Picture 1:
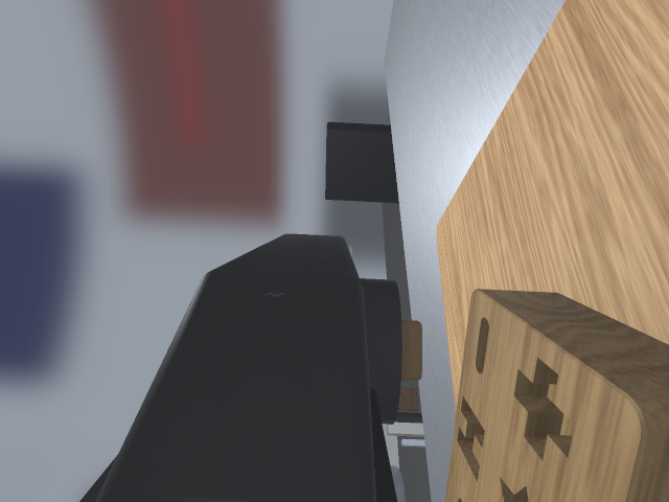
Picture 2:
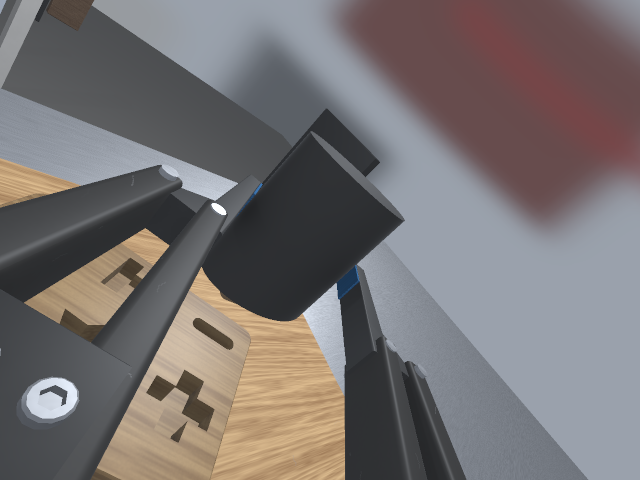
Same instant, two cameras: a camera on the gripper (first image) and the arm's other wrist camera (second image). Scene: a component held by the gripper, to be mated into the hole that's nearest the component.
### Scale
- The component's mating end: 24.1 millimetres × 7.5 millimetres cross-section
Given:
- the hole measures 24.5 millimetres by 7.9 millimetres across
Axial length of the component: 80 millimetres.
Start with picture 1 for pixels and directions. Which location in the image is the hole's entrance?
(482, 345)

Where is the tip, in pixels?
(419, 350)

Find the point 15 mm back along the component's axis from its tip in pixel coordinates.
(383, 348)

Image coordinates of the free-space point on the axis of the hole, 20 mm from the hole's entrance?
(434, 343)

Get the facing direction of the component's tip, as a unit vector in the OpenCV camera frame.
[1.00, 0.06, 0.02]

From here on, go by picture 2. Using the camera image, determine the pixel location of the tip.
(240, 300)

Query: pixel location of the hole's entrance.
(213, 333)

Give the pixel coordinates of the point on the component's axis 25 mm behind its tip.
(274, 266)

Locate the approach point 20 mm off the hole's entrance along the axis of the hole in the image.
(237, 309)

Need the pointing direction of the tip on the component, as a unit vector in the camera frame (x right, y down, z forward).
[-0.68, 0.67, 0.30]

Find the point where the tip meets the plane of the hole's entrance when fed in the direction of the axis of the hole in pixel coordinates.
(208, 333)

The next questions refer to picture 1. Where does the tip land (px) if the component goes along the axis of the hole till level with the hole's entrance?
(483, 353)

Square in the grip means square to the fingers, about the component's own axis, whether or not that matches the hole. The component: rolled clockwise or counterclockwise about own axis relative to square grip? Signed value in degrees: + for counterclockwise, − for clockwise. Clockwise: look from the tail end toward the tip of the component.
21

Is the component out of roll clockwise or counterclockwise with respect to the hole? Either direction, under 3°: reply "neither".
counterclockwise

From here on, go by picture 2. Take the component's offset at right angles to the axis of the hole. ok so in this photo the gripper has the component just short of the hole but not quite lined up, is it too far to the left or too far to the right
too far to the left

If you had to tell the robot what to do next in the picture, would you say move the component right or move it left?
I'd say move it right.
